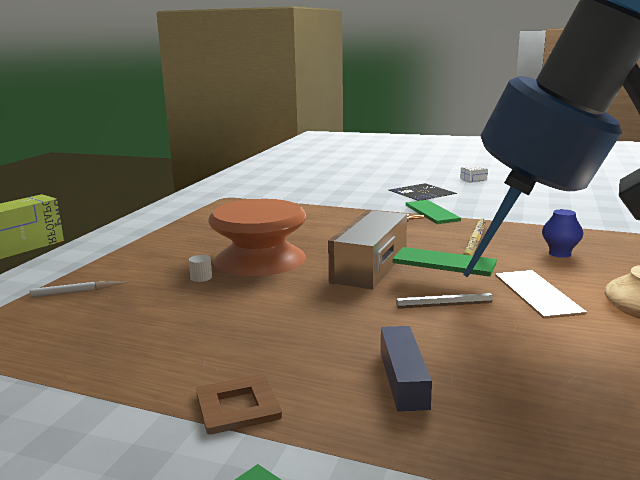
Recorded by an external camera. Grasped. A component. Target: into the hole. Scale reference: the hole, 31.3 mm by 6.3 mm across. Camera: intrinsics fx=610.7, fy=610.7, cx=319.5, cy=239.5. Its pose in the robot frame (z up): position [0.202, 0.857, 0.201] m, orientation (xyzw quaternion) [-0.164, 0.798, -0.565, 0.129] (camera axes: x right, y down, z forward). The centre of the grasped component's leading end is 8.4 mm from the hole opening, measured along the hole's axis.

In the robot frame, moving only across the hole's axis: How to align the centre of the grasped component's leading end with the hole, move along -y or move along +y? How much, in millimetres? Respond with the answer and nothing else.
0 mm
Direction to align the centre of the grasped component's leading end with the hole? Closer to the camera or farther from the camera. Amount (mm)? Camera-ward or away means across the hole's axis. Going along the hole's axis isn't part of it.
Unclear from this view: probably between 10 mm closer and 3 mm farther. I'd look again from closer, or from another side.
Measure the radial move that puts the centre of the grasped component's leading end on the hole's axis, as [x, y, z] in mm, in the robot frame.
[0.0, 0.1, -0.1]
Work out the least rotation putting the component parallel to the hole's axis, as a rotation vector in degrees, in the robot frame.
[0, 0, 0]
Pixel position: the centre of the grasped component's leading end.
(397, 254)
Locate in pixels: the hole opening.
(388, 253)
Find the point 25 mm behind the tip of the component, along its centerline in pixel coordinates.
(427, 258)
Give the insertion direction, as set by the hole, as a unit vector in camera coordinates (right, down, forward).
[-0.91, -0.12, 0.39]
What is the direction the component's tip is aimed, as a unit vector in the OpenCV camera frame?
[-0.91, -0.12, 0.39]
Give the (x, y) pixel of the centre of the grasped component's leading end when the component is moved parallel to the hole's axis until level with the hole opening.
(388, 253)
